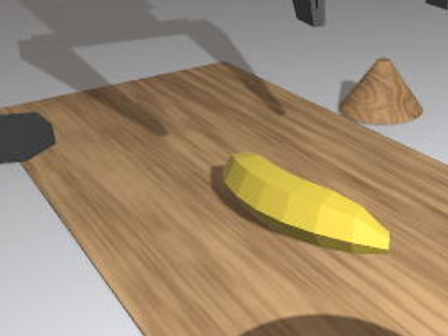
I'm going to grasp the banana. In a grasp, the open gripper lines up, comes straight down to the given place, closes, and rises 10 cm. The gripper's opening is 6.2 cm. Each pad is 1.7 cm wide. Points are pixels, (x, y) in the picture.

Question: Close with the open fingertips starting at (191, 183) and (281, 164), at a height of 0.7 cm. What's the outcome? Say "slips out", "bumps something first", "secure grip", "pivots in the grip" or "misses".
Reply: secure grip
